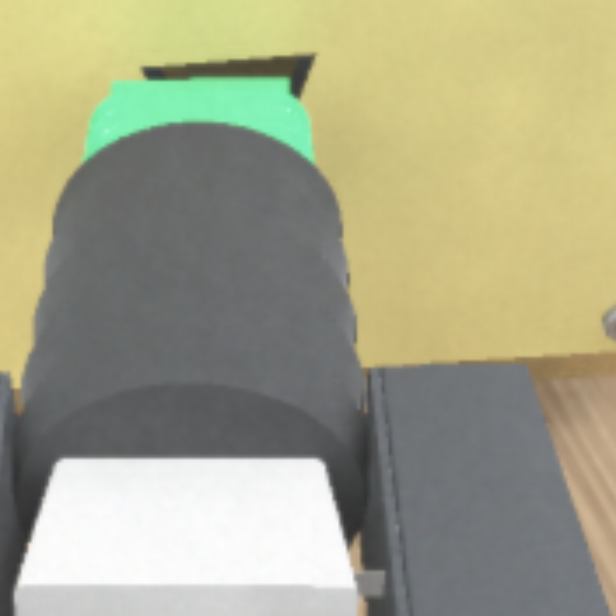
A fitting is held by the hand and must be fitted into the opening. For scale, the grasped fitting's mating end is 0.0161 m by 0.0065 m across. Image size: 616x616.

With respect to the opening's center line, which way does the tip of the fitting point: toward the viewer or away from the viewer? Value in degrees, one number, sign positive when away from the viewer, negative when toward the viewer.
12.1
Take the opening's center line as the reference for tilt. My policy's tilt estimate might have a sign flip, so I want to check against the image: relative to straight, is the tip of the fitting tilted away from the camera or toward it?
The tip is tilted away from the camera.
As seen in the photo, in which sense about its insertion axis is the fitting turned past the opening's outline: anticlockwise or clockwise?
clockwise
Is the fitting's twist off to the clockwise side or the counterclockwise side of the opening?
clockwise
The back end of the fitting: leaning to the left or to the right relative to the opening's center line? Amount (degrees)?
0.5 deg left
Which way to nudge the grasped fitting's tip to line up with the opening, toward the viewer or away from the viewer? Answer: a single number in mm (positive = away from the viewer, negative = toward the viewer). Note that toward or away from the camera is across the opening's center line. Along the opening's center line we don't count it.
-0.1
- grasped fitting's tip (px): (200, 110)
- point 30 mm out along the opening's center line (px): (236, 309)
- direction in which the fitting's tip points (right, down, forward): [0.04, -0.56, 0.82]
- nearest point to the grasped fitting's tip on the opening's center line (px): (230, 109)
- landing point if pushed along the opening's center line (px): (199, 92)
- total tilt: 12.2 deg
